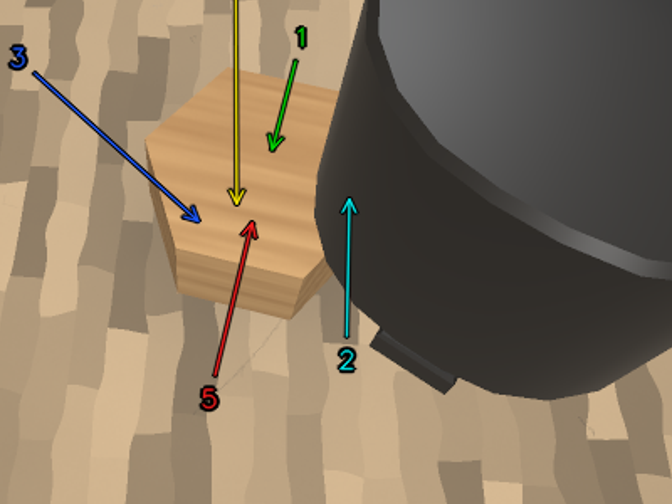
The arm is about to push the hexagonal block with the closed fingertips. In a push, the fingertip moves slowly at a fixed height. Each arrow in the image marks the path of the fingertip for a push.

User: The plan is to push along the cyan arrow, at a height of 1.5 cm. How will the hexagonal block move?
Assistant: It slides, and turns counterclockwise by about 25° (seen from above).
